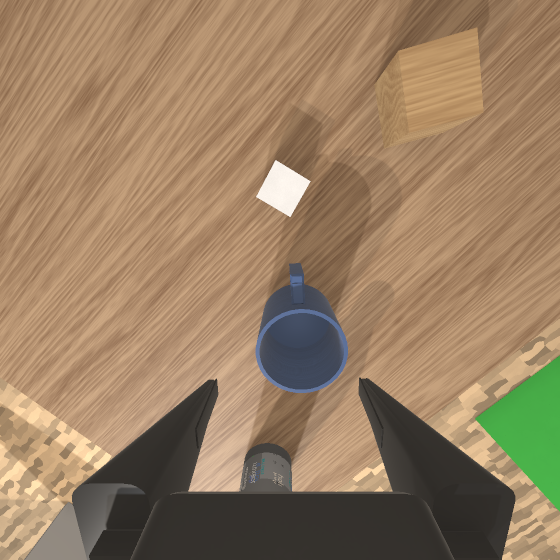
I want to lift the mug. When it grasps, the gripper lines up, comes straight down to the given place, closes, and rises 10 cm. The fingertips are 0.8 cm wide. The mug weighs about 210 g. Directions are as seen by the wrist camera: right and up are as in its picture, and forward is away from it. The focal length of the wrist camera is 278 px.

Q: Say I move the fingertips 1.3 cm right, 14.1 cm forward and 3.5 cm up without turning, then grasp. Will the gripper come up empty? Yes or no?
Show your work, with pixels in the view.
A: Open fingertips: (264, 293) and (330, 292)
Their height above the table: 5.1 cm
Way in: clear.
The fingers overlap it by 2.1 cm from their tips.
Width at the pads: 1.8 cm
Once gripped, the pads press on it head-on.
Weight: about 210 g
Center of mass: (298, 324), 3.9 cm horizontally from the middle of where it's gripped
The pads can hold that.
Answer: No
